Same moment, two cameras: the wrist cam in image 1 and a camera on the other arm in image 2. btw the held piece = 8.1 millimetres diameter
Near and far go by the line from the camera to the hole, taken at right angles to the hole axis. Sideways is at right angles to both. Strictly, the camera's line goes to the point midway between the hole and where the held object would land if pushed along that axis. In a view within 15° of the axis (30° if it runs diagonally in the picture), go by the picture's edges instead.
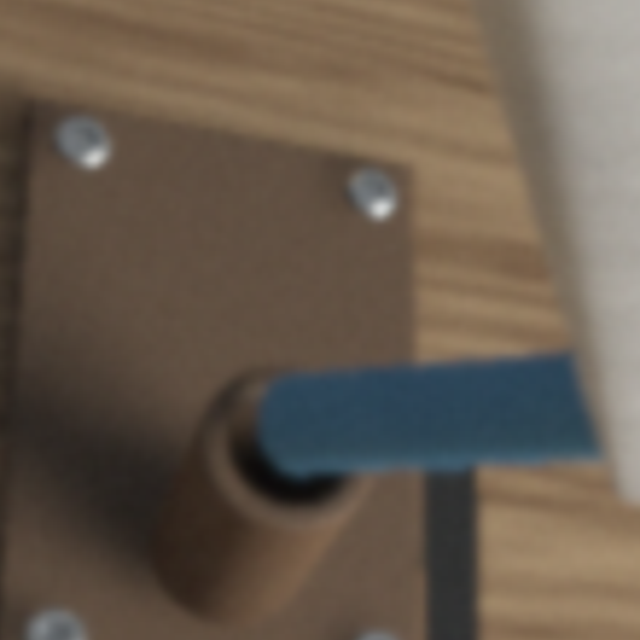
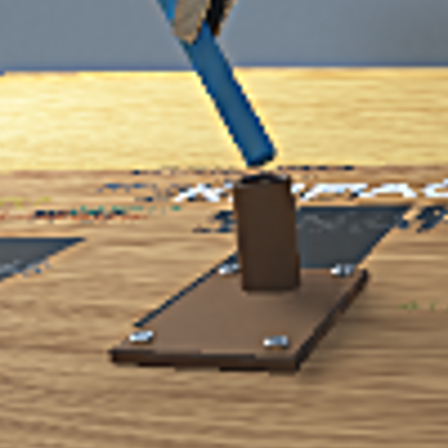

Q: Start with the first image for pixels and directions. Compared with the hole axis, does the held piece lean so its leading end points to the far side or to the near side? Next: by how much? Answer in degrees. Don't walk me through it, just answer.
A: Far side, 0.4 degrees

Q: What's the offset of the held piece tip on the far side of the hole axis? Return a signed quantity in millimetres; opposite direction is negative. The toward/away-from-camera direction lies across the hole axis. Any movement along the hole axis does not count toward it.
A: -0.4

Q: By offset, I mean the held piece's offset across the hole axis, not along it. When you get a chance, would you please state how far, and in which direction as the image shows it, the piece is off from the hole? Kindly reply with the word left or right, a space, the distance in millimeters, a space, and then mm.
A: left 0.9 mm

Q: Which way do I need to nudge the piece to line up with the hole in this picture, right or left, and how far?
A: Right, 0.9 mm

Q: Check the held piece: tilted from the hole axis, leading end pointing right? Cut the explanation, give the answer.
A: No

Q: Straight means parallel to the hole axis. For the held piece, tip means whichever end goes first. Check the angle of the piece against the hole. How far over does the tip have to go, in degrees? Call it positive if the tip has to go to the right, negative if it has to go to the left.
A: +35.0°
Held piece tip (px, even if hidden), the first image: (288, 424)
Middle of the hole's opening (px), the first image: (289, 444)
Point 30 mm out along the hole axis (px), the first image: (387, 273)
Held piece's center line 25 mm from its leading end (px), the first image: (524, 409)
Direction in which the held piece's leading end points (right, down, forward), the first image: [-0.82, -0.01, 0.58]
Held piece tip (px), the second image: (264, 161)
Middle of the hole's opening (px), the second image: (261, 178)
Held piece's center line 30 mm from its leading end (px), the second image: (207, 60)
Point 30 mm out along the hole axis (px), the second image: (252, 53)
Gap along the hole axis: 3.9 mm
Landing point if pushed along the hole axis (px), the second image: (265, 178)
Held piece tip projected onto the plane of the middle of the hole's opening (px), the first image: (278, 443)
